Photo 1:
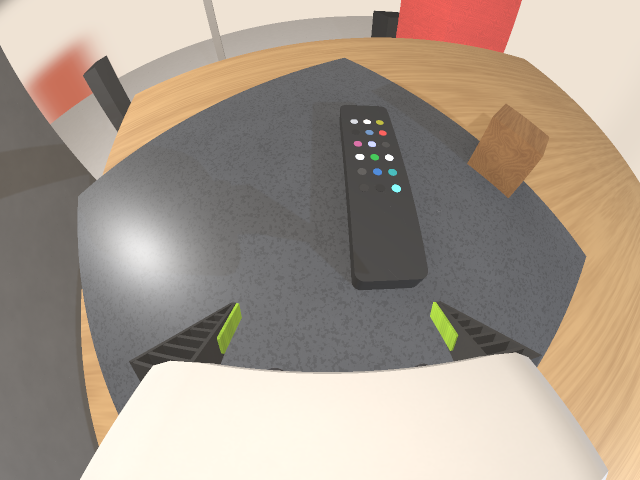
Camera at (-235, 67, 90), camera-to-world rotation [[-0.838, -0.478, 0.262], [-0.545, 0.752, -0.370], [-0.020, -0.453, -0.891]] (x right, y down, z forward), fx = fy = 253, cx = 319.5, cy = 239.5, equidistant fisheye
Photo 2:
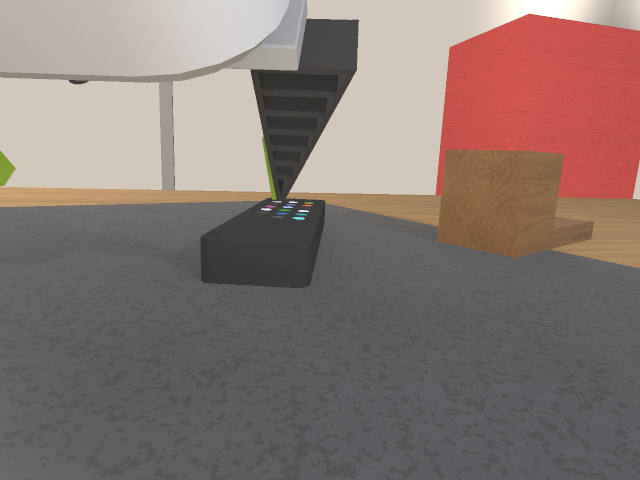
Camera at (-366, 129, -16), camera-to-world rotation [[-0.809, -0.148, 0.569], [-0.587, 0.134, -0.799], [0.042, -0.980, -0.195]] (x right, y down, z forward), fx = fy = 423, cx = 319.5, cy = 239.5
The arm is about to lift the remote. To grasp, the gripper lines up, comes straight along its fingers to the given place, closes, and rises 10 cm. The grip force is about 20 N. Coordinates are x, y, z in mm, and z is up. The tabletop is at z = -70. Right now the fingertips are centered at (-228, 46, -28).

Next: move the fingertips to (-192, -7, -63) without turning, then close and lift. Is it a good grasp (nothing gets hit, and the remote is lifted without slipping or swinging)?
No.

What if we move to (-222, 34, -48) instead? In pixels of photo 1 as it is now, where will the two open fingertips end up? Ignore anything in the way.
(255, 295) and (417, 294)

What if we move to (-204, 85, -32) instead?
(170, 340) and (349, 354)

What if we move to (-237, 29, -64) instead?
(286, 308) and (432, 304)

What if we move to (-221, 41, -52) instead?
(250, 305) and (409, 305)

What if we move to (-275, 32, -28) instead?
(337, 341) and (505, 324)

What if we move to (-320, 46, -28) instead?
(404, 412) and (546, 374)

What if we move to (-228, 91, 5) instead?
(149, 382) and (410, 402)
